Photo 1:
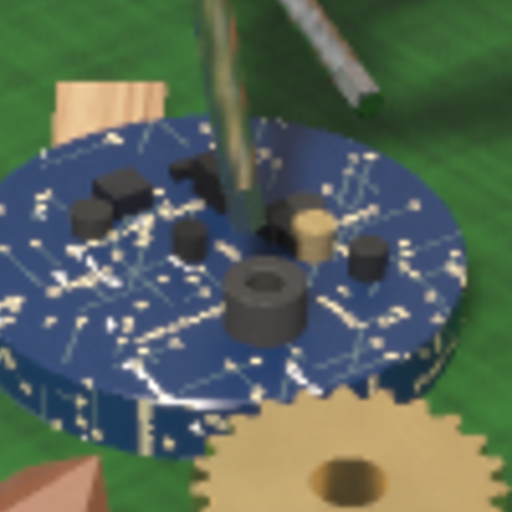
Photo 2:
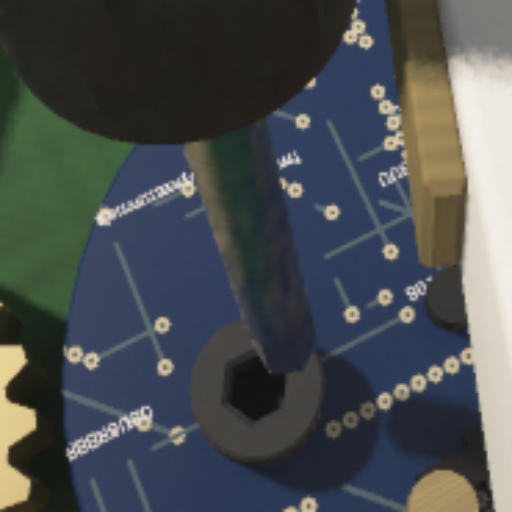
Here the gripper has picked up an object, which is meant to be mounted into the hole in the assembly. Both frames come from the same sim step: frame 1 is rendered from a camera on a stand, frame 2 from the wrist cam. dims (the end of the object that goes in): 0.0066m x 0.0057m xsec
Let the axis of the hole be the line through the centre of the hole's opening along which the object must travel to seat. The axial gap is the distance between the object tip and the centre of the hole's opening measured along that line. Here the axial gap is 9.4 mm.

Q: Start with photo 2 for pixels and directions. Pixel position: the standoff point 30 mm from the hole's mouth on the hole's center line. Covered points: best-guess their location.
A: [250, 345]
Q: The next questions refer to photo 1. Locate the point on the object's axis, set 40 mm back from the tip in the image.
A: [215, 32]
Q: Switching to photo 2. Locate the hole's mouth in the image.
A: [257, 386]
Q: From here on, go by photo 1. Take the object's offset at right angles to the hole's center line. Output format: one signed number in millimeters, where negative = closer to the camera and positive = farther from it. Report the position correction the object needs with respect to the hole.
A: -2.6
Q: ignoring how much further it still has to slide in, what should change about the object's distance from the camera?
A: make it closer
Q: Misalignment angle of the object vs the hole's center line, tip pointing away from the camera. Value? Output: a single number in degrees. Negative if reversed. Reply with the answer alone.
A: +7
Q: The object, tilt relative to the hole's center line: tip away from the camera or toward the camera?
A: away
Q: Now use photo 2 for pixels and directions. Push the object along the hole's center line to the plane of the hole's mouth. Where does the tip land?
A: [286, 357]
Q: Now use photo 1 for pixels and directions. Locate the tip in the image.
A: [247, 223]
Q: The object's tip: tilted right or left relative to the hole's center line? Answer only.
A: right
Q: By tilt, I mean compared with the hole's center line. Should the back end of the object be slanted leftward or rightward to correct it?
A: It should be slanted rightward.
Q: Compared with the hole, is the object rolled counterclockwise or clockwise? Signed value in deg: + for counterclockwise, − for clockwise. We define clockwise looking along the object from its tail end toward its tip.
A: -22
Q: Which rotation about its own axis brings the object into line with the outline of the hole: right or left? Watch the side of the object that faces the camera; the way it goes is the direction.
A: right
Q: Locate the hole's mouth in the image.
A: [265, 279]
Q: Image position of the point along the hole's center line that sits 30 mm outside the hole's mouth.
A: [269, 127]
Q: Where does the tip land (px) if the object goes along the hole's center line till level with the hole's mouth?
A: [246, 270]
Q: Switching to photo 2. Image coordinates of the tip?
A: [286, 345]
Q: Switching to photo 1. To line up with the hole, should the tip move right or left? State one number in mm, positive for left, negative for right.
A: -3.3
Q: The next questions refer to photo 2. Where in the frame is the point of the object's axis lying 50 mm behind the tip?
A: [228, 143]
